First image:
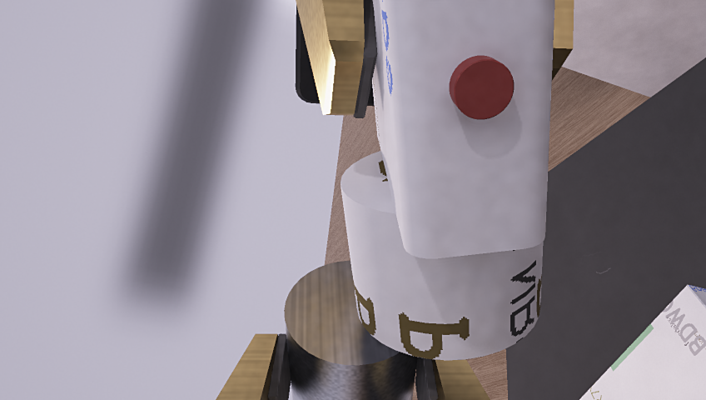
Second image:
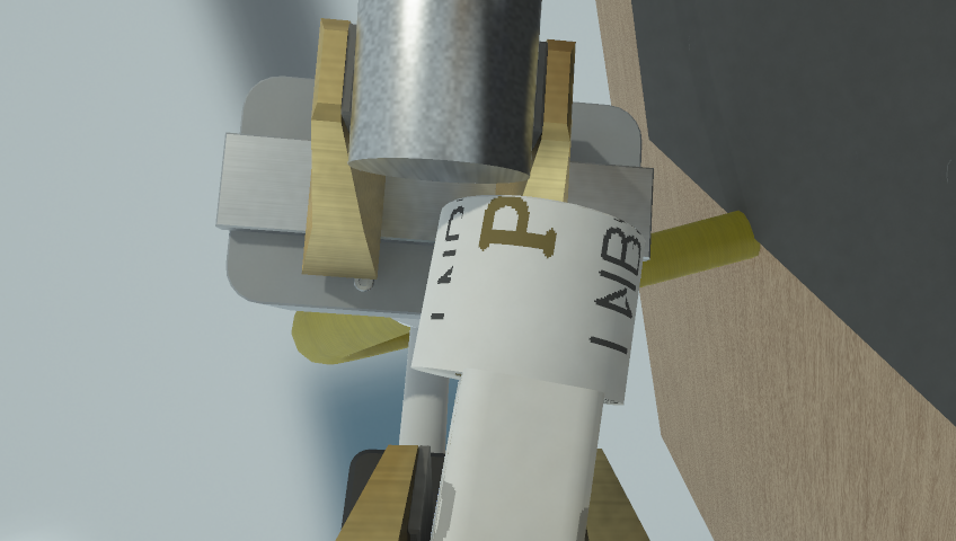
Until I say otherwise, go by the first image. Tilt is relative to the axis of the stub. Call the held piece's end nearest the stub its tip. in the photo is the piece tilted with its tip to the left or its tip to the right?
right
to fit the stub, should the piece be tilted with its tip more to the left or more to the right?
left
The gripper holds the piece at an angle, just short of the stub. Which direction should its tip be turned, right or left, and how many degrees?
Left, 8 degrees
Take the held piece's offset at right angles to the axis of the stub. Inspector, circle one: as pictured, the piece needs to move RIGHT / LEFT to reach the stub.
Left
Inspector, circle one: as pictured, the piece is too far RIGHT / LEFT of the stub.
Right
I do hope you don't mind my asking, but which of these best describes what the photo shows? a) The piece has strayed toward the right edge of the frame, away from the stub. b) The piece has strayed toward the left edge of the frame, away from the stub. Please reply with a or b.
a
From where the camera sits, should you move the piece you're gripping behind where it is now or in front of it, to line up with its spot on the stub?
Behind
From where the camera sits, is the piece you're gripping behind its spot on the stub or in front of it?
In front
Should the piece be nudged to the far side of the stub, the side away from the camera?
Yes
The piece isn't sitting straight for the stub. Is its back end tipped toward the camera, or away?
Away
